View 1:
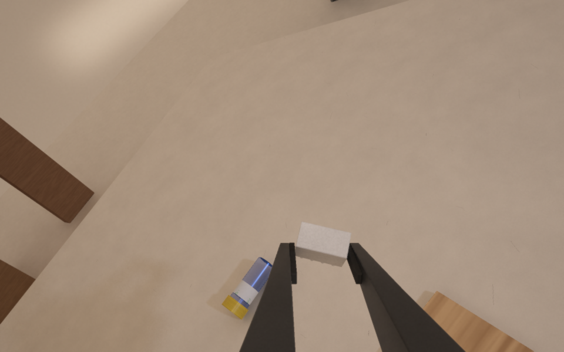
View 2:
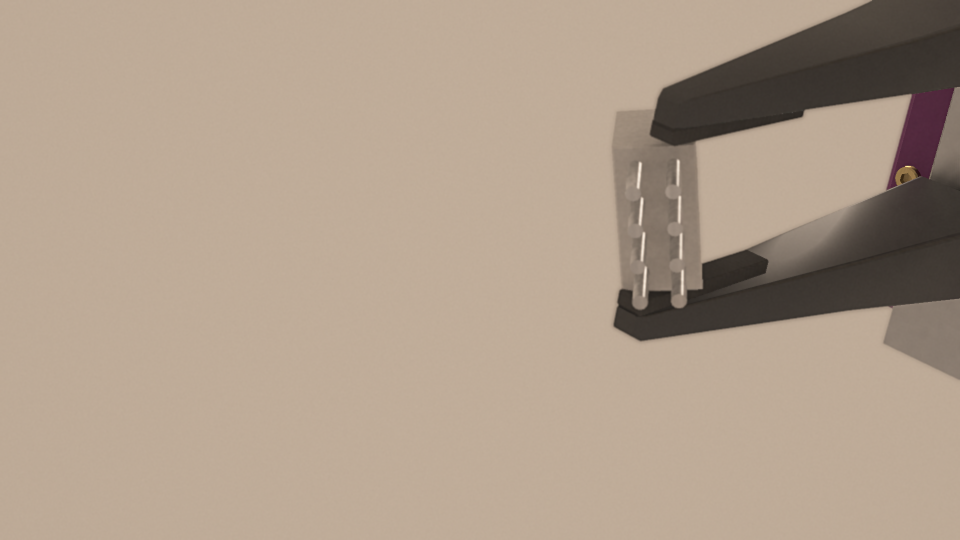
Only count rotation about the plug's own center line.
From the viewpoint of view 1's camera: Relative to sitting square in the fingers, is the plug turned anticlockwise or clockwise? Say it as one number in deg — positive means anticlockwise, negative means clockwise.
-14
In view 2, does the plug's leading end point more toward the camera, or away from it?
toward
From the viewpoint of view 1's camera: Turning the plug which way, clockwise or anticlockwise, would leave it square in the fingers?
anticlockwise
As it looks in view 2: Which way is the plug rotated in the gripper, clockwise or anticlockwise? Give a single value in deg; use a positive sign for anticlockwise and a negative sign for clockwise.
+14
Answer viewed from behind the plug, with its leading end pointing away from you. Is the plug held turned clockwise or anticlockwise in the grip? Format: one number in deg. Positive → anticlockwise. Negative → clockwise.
-14
